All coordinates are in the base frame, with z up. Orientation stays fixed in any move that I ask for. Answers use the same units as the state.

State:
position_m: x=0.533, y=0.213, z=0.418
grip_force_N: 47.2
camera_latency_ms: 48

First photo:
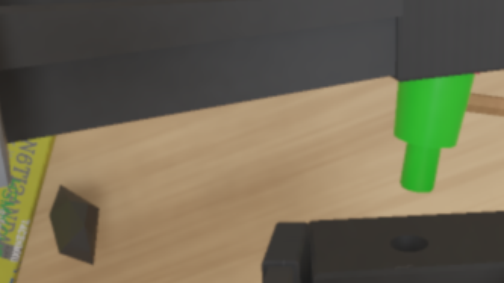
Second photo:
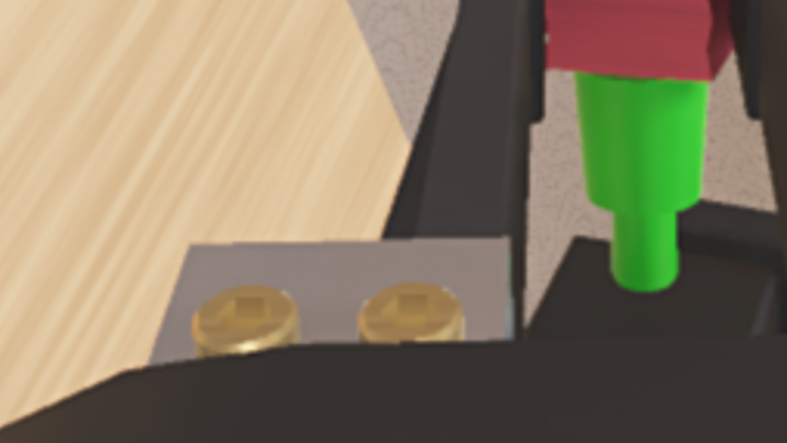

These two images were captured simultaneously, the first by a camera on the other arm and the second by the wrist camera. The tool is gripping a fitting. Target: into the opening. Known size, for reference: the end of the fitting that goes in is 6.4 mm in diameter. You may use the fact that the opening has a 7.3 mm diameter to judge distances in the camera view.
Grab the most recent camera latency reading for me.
48 ms

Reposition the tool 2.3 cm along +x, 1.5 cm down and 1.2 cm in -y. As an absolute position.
x=0.556, y=0.201, z=0.403
